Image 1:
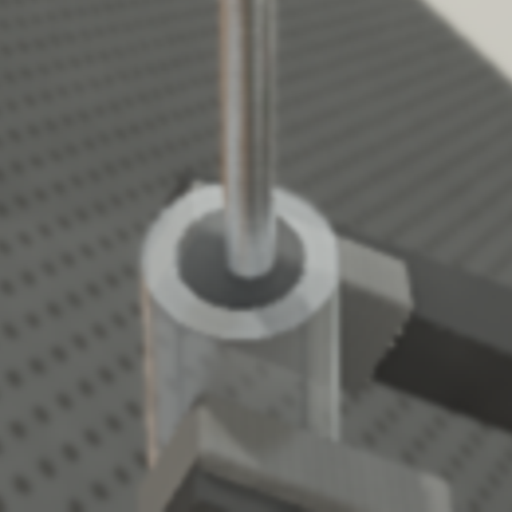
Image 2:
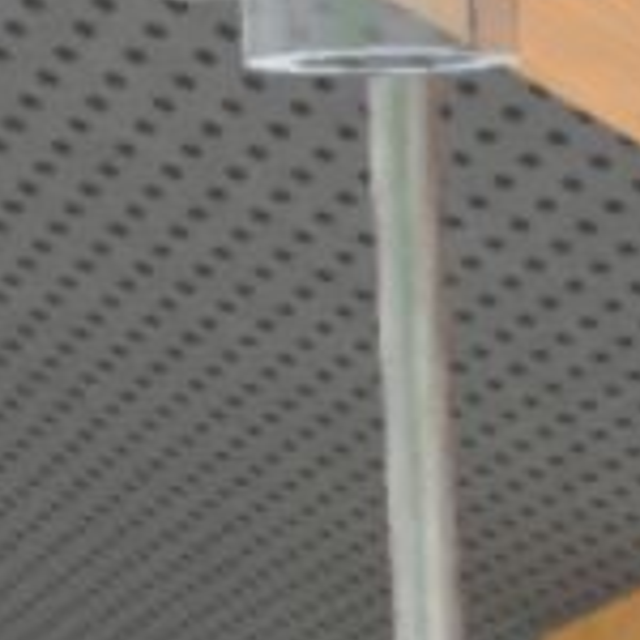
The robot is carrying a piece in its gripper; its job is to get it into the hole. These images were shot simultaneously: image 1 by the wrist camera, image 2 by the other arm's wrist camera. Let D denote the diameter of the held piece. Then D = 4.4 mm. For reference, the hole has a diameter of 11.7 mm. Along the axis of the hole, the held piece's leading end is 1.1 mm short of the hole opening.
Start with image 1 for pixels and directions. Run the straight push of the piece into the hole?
Yes. It's lined up and straight, so push it straight in.
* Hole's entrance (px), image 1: (240,256)
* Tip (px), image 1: (249,256)
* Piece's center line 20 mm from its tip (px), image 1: (247,63)
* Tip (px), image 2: (401,77)
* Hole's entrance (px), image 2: (384,62)
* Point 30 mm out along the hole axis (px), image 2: (408,523)
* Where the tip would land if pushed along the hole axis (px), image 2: (400,60)
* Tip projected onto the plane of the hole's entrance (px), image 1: (249,266)
